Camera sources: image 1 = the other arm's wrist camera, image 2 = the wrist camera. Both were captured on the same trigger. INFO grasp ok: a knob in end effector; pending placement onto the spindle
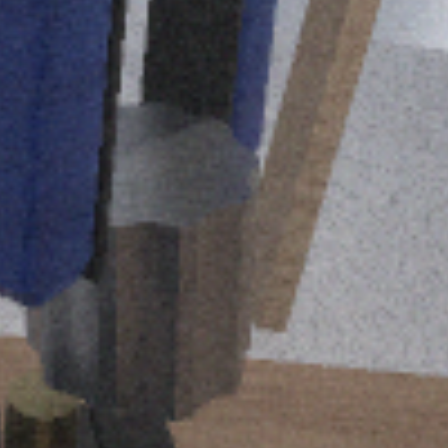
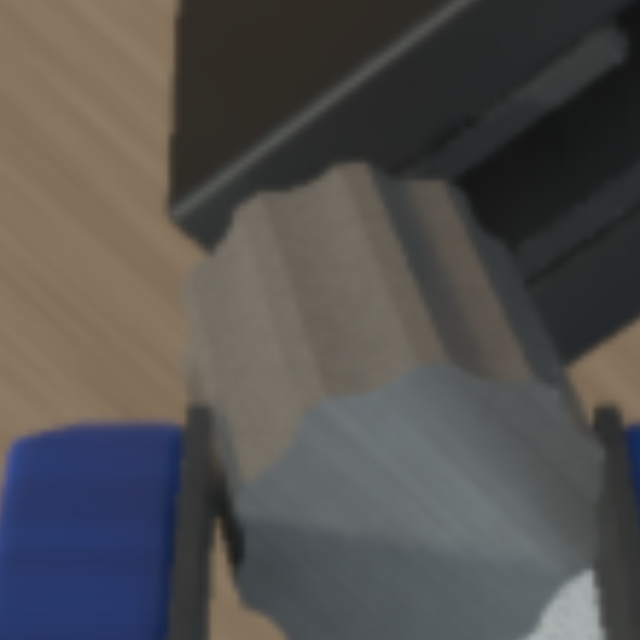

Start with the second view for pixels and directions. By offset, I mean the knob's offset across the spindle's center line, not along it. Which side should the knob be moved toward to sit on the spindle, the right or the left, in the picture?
right
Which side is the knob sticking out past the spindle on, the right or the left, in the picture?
left
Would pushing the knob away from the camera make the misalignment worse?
No
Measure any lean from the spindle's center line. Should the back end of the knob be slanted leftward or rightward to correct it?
It should be slanted leftward.
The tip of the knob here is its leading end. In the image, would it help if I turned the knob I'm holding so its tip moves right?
Yes
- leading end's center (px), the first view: x=135, y=338
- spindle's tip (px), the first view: x=42, y=393
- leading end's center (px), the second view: x=346, y=312
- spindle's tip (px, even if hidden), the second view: x=418, y=339
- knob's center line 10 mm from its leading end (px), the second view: x=397, y=456
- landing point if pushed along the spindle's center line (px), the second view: x=338, y=251
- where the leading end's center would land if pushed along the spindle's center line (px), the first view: x=132, y=397
